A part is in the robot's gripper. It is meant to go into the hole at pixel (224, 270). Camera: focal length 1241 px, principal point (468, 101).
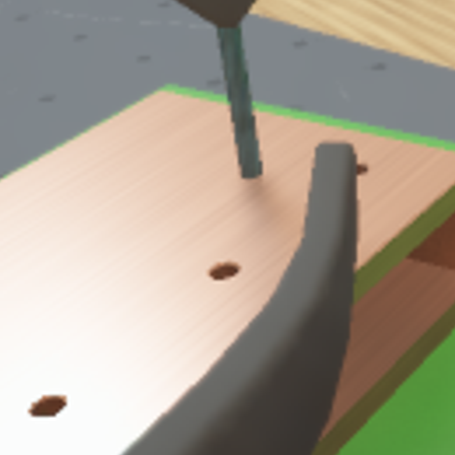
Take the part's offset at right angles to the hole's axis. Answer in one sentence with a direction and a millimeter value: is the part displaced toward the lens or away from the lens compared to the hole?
It is displaced 31 mm away from the lens.
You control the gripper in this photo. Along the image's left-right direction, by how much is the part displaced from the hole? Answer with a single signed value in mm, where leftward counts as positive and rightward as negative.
-7 mm
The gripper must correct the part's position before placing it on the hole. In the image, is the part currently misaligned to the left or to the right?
To the right
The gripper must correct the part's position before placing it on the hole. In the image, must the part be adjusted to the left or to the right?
To the left
